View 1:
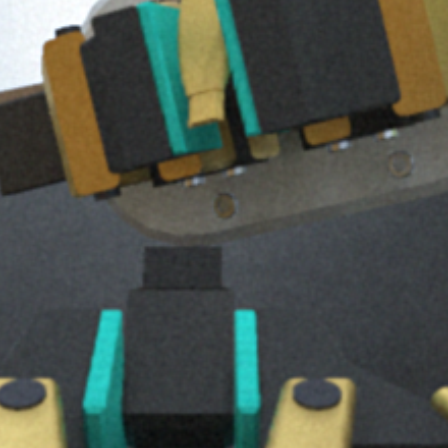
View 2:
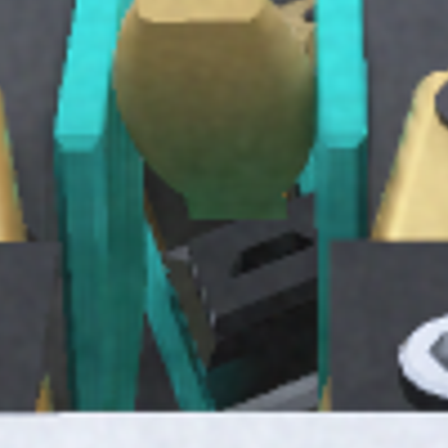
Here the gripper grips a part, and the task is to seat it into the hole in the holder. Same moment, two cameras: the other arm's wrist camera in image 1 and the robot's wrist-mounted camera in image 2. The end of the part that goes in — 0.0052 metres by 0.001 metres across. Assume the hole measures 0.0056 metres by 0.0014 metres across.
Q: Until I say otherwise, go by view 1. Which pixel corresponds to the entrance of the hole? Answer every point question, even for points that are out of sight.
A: [183, 258]

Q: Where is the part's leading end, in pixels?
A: [204, 122]

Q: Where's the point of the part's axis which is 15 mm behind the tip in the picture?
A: [206, 43]

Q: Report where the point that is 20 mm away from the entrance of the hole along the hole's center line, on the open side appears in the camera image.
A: [186, 133]

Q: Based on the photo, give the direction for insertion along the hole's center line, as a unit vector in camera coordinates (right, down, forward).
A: [0.00, 0.80, -0.60]

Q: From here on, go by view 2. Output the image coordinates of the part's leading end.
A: [239, 210]

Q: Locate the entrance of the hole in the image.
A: [269, 251]

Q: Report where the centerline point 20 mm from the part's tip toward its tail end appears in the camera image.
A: [217, 95]

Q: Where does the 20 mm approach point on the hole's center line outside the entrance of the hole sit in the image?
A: [261, 166]

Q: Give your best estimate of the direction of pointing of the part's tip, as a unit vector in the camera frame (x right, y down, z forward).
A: [0.02, 0.46, 0.89]

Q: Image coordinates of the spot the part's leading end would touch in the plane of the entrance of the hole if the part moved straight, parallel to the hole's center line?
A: [253, 310]

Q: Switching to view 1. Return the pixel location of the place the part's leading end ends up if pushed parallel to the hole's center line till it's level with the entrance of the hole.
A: [202, 271]

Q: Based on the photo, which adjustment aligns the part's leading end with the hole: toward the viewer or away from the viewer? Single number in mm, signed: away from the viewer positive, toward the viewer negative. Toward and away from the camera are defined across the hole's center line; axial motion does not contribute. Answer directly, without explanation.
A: -2.9

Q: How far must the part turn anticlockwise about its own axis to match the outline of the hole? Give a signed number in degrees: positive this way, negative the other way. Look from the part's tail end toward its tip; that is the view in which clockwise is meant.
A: 22

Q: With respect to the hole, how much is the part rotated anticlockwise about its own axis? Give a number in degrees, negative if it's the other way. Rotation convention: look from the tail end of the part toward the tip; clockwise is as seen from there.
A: -22
